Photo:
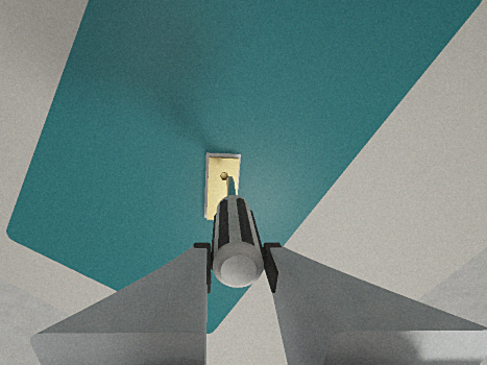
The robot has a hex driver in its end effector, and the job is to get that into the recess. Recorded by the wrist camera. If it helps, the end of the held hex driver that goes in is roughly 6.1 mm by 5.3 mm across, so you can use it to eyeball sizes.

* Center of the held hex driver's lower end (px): (230, 179)
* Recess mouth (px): (224, 176)
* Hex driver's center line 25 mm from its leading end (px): (230, 187)
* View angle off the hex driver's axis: 14°
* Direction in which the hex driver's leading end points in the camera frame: [0.03, -0.46, 0.89]
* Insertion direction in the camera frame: [-0.02, -0.41, 0.91]
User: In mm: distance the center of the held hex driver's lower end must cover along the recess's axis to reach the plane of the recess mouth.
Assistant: Unclear when looking along the axis: about 17 to 43 mm. A look from the side would help.
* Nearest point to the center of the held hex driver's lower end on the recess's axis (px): (226, 183)
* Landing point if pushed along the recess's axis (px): (227, 172)
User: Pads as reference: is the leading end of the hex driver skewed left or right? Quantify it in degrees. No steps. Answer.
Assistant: 3° right
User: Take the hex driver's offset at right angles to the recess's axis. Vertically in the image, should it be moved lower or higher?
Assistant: Lower
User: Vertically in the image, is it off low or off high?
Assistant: High
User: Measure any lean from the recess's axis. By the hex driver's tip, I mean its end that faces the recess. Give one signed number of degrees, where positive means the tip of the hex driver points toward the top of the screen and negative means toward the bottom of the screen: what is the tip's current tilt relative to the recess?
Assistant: 3
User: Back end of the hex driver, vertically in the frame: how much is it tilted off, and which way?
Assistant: 3°, down
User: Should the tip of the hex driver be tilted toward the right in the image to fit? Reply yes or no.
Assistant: no
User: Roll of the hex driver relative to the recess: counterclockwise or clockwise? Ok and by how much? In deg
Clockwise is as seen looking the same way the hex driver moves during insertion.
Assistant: Can't tell exactly from this view: somewhere between 4° clockwise and 33° counterclockwise. I'd look again from closer, or from another side.
